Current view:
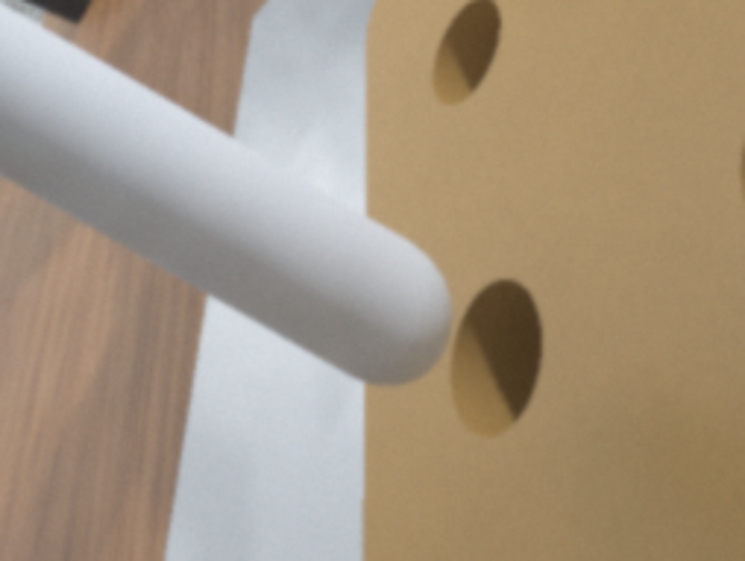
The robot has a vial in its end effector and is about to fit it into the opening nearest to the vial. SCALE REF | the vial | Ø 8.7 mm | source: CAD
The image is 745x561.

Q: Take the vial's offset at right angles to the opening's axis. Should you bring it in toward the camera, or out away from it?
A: Out away from it

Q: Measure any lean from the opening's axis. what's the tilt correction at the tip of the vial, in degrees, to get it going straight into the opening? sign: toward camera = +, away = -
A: +3°

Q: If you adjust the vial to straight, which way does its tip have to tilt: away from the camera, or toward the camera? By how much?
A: Toward the camera, 3 degrees

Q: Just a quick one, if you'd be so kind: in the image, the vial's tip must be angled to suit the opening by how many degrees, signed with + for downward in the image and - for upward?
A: -7°

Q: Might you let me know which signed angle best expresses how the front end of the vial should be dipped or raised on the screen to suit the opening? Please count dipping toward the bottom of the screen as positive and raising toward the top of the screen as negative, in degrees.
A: -7°
